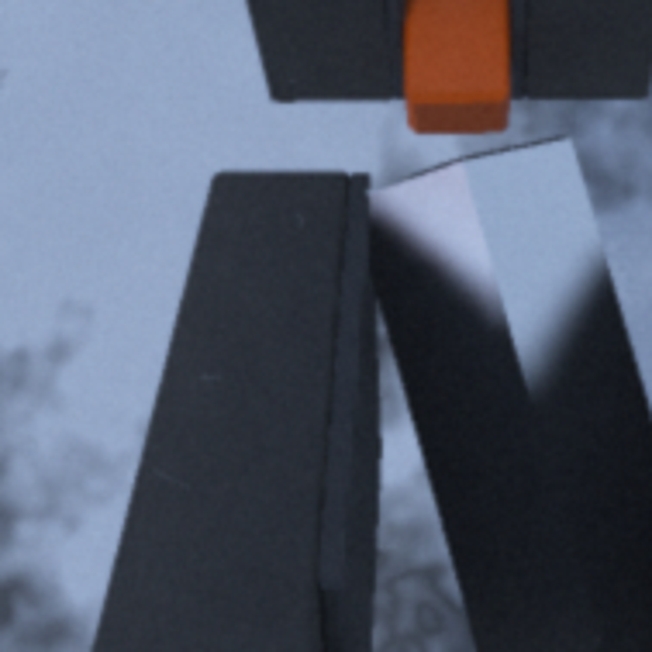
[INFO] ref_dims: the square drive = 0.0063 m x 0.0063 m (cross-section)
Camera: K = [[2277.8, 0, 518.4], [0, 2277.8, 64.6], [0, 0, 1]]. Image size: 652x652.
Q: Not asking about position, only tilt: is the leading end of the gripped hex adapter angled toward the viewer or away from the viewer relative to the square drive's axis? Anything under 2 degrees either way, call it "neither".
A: toward
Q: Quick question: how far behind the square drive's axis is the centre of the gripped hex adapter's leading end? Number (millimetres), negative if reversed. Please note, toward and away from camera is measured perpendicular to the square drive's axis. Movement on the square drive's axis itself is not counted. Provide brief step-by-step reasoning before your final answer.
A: Leading end at (458, 172), square drive at (458, 118)
Gap along the axis ≈ 4.7 mm
Pushed straight on, it lands at (457, 98)
Its miss has a component of 20.2 px toward the viewer
Scale that way ≈ 6.07 px/mm
Offset = 20.2 / 6.07 = 3.3 mm
So: -3.3
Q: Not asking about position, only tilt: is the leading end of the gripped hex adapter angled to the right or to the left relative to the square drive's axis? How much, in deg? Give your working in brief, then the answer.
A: Leading end at (458, 172)
20 mm back along its center line: (553, 503)
If it were straight, that would be at (459, 510)
The difference has a component of 96.4 px to the right
At about 17.6 px/mm, that's 96.4 / 17.6 = 5.5 mm
Its tail end leans asin(5.5 / 20) = 16° that way, so its leading end points to the left
So: 16 degrees left
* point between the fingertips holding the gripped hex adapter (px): (530, 313)
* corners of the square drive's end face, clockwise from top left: (412, 102), (501, 102), (501, 133), (415, 134)
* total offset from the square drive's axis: 3.3 mm
